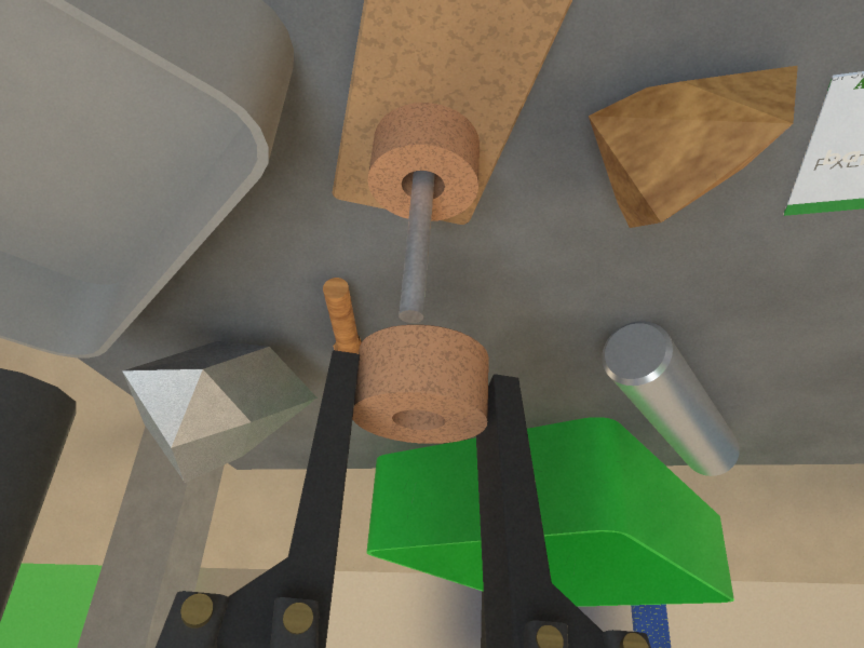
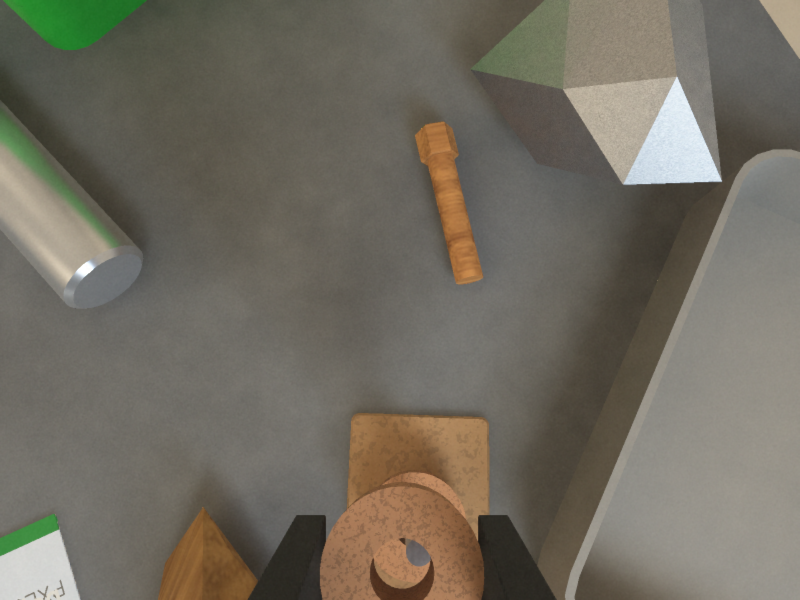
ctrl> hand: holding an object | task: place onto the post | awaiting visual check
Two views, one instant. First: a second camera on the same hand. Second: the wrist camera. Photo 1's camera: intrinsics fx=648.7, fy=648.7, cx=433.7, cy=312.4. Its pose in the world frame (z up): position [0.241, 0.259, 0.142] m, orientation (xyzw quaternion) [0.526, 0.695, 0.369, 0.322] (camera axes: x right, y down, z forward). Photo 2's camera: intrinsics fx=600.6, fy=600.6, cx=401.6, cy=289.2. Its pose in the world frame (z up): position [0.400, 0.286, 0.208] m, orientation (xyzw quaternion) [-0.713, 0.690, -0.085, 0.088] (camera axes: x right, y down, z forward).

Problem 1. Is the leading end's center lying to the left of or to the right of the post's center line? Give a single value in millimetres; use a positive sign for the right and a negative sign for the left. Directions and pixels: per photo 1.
3.8
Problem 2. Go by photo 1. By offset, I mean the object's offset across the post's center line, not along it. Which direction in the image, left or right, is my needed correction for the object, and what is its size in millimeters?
Left, 3.8 mm
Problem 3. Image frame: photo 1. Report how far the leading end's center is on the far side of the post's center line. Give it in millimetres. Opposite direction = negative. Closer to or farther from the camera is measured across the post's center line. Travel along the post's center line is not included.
1.2
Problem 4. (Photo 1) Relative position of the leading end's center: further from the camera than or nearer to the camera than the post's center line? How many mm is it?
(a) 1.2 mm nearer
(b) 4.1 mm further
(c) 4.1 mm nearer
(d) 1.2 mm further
d
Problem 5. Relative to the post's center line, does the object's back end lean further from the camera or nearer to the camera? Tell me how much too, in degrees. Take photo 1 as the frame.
1° further
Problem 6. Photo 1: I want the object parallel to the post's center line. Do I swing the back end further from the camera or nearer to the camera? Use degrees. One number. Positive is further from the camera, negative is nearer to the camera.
-1
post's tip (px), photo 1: (411, 316)
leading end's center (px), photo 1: (423, 356)
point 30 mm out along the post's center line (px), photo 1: (400, 433)
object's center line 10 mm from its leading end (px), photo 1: (420, 394)
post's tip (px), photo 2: (419, 552)
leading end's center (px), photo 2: (402, 557)
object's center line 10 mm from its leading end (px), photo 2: (402, 566)
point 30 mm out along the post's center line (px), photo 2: (423, 582)
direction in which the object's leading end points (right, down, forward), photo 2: [0.00, 0.25, 0.97]
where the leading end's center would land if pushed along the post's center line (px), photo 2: (402, 549)
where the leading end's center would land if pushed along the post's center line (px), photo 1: (426, 320)
